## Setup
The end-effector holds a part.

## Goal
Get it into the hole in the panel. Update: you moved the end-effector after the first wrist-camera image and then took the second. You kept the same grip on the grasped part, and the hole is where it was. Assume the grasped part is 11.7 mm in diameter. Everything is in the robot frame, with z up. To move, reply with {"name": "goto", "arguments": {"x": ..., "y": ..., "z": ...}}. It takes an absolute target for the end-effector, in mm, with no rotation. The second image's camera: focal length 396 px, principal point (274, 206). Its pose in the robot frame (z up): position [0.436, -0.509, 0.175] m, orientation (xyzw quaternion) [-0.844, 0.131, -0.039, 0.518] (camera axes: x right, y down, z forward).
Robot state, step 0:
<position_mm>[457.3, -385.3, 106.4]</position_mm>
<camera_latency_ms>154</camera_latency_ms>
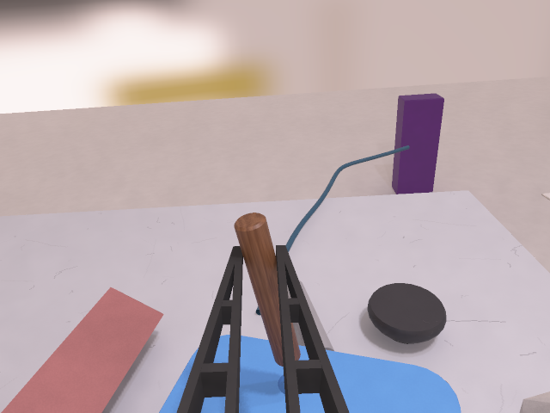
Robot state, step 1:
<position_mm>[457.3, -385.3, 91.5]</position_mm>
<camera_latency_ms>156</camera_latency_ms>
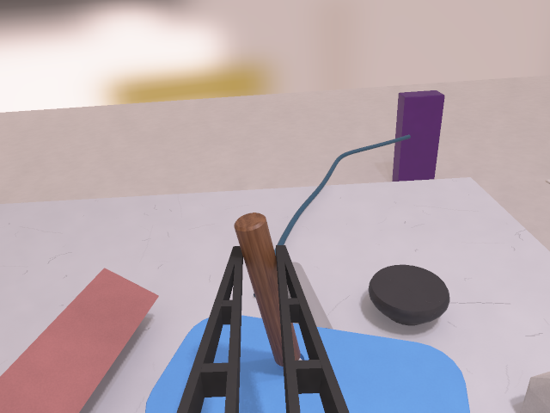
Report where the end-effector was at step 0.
[457.3, -385.3, 106.4]
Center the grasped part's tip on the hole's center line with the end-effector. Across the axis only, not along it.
{"name": "goto", "arguments": {"x": 458.9, "y": -382.7, "z": 91.5}}
